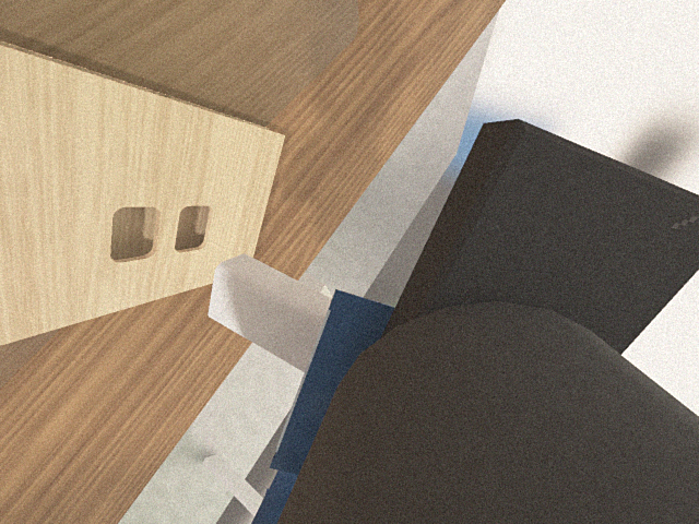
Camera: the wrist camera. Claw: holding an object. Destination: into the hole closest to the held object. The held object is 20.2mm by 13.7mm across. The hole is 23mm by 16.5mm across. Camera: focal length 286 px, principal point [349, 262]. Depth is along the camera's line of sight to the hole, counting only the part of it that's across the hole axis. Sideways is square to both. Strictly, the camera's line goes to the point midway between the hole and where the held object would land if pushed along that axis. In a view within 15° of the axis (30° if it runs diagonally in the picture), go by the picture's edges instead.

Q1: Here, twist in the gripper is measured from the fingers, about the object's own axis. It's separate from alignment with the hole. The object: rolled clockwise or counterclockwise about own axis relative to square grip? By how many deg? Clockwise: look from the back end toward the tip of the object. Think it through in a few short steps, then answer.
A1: Across its tip, its midline runs from [223, 310] to [233, 257]
Square in the fingers, that would run from [222, 310] to [233, 257]
So it's rolled about 2° counterclockwise
=> 2° counterclockwise
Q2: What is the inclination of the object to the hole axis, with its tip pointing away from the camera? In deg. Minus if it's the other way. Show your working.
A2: Tip at [228, 285]
30 mm back along its center line: [308, 329]
If it were straight, that would be at [301, 336]
The difference has a component of 2.7 px away from the camera
At about 1.08 px/mm, that's 2.7 / 1.08 = 2.5 mm
Its back end leans asin(2.5 / 30) = 5° that way, so its tip points toward the camera
=> -5
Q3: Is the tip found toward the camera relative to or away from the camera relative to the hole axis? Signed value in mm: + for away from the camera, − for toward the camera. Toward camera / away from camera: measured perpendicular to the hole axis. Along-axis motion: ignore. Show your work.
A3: Tip at [228, 285], hole at [136, 234]
Gap along the axis ≈ 50.7 mm
Pushed straight in, it lands at [133, 218]
Its miss has a component of 14.1 px toward the camera
Scale that way ≈ 2.47 px/mm
Offset = 14.1 / 2.47 = 5.7 mm
=> -5.7
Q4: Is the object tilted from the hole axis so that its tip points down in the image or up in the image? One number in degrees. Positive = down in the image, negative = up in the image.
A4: 6
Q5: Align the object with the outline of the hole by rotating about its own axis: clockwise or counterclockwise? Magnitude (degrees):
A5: 3° clockwise
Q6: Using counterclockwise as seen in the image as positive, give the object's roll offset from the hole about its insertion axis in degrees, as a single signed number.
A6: 3
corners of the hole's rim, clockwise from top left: [113, 207], [161, 206], [155, 256], [109, 264]
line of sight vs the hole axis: 39°
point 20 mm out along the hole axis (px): [169, 258]
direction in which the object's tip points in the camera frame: [-0.88, -0.42, 0.20]
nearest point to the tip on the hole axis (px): [227, 301]
